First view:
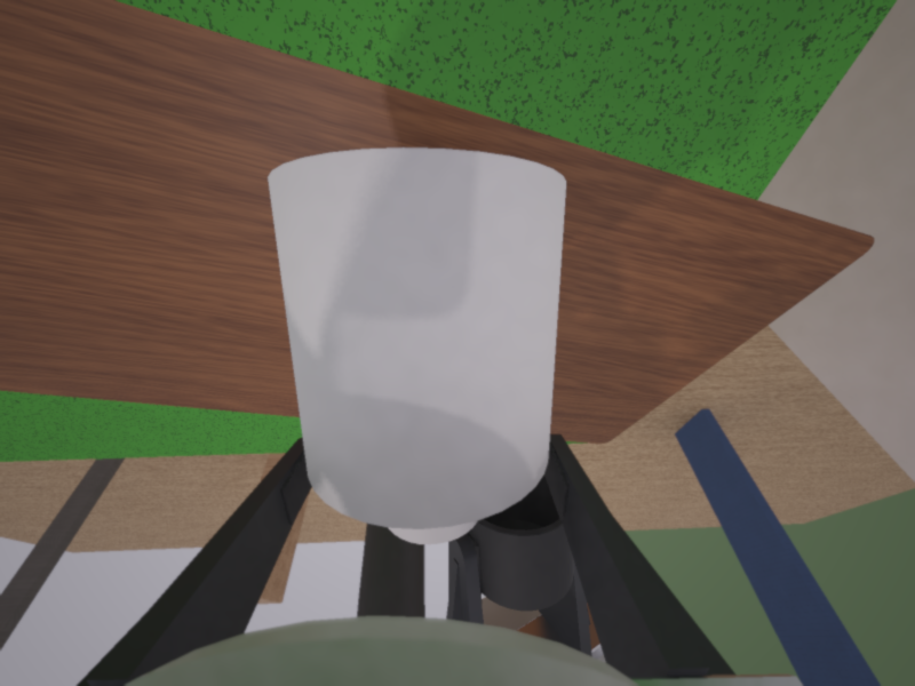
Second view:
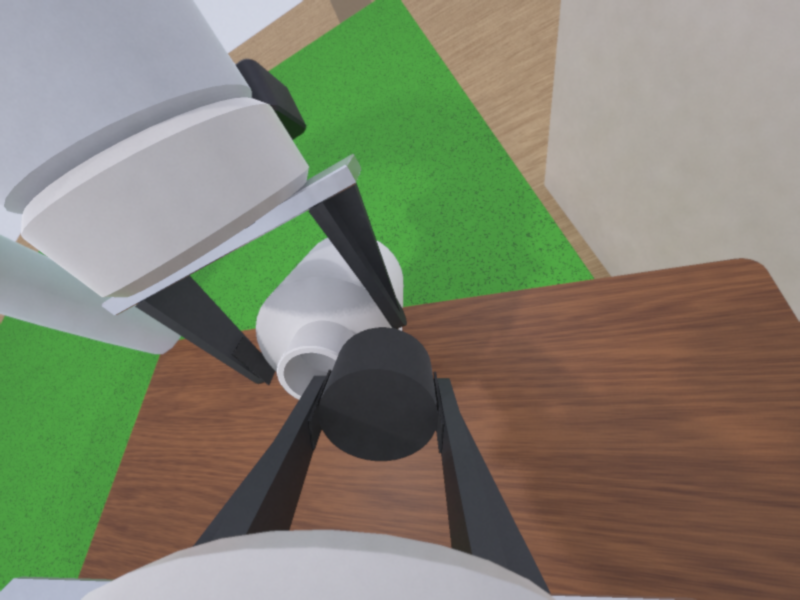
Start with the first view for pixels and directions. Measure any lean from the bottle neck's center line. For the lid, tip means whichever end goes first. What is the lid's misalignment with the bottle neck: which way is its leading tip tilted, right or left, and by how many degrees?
Left, 3 degrees
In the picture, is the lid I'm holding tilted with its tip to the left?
Yes
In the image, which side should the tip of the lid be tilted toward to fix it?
Right
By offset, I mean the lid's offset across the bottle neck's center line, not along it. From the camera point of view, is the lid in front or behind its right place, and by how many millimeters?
Behind, 8.5 mm
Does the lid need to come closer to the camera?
Yes.
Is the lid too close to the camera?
No.
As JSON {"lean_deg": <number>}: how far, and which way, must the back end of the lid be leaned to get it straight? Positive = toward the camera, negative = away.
{"lean_deg": -5}
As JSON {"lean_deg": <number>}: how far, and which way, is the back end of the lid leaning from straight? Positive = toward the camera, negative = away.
{"lean_deg": 5}
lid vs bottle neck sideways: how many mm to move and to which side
29.1 mm, left
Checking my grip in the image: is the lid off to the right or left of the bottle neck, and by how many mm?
Right, 29.1 mm
